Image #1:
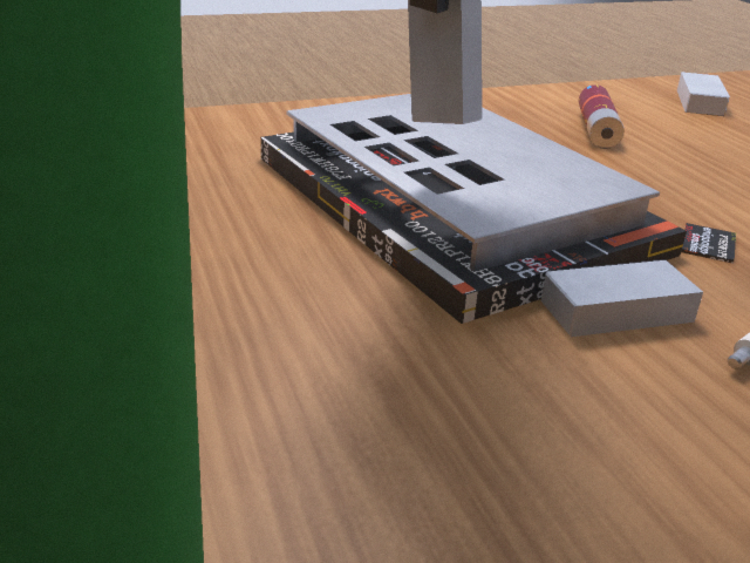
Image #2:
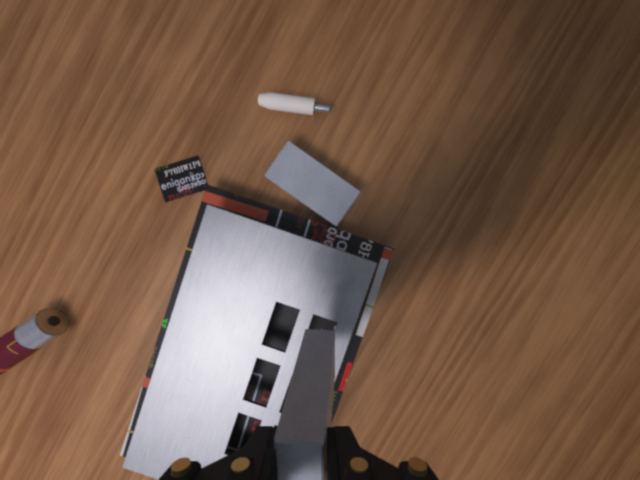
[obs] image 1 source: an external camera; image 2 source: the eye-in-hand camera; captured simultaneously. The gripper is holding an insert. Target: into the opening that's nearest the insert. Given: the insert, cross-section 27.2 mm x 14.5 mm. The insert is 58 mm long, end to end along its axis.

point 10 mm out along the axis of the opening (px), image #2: (317, 347)
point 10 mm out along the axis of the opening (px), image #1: (435, 159)
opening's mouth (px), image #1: (433, 180)

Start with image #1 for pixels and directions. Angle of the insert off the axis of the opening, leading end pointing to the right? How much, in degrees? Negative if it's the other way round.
7
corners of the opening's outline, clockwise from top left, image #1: (402, 172), (429, 166), (465, 188), (437, 194)
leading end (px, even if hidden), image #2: (320, 353)

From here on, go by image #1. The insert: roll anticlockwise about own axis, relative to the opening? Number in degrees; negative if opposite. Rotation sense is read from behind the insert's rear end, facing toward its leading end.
18

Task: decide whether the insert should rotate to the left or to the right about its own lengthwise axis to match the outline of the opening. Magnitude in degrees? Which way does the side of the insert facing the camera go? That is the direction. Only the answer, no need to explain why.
left, 18°
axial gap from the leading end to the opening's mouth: 29.9 mm
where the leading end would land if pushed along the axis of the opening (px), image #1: (440, 184)
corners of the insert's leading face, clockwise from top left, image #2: (307, 329), (333, 331), (333, 376), (307, 374)
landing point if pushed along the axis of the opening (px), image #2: (320, 330)

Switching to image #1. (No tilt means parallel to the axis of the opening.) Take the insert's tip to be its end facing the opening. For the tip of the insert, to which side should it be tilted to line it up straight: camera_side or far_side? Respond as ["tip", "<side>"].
["tip", "far_side"]
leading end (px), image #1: (446, 121)
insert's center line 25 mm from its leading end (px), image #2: (313, 392)
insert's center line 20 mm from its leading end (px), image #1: (445, 73)
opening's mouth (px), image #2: (317, 339)

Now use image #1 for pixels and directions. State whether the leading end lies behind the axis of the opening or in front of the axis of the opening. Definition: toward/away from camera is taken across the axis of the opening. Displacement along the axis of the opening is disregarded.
in front

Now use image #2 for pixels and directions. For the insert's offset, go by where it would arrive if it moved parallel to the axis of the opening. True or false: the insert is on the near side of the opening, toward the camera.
True
